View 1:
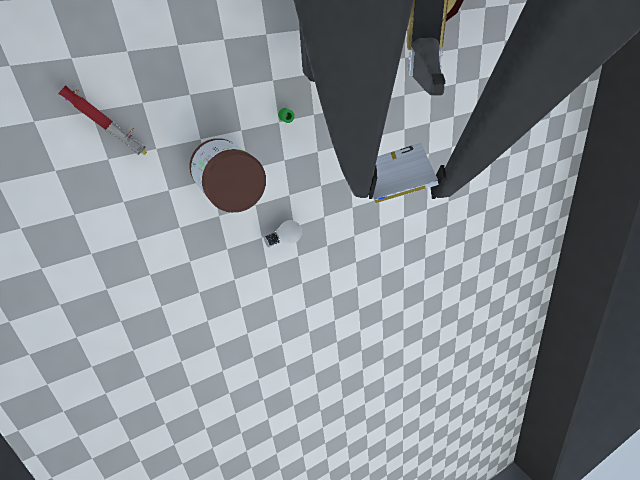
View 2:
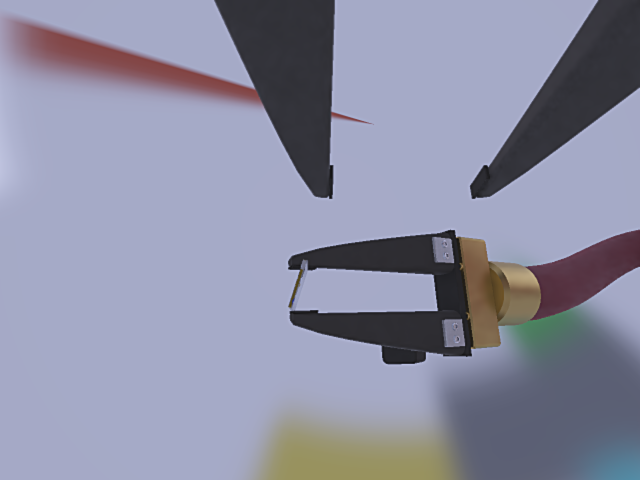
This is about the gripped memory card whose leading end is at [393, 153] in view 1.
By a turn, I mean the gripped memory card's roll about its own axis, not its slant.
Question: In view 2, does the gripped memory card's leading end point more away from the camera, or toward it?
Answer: Toward

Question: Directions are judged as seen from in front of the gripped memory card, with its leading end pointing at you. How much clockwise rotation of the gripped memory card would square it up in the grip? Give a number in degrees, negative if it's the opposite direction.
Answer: -19.9

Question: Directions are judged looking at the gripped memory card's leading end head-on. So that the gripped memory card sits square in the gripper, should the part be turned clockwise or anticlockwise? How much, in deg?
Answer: 19.9° anticlockwise
